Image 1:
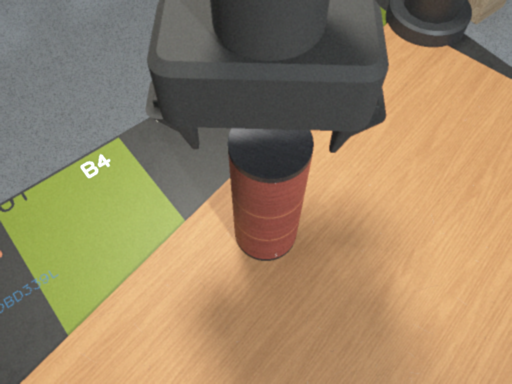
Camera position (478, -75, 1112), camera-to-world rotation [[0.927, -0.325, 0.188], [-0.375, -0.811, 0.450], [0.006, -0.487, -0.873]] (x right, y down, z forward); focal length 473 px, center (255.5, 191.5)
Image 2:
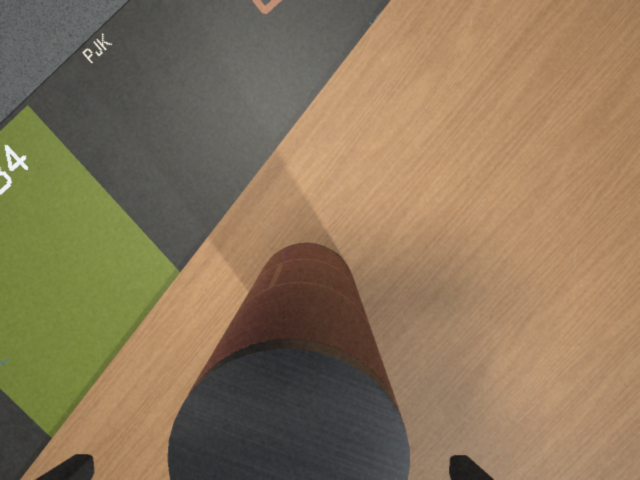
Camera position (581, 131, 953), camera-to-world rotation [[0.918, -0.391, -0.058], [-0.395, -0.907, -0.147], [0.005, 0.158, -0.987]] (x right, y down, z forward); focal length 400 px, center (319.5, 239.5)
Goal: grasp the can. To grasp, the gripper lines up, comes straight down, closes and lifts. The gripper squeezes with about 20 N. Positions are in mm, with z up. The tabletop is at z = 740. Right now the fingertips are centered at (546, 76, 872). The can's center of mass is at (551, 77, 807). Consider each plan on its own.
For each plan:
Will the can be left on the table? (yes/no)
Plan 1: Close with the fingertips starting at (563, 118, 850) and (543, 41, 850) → no
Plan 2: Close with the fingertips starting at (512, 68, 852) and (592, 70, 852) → no
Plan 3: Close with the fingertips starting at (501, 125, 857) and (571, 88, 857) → yes
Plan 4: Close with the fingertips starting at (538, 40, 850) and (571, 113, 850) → no
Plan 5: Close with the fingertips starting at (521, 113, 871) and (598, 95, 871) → yes
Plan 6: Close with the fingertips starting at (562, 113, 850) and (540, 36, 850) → no
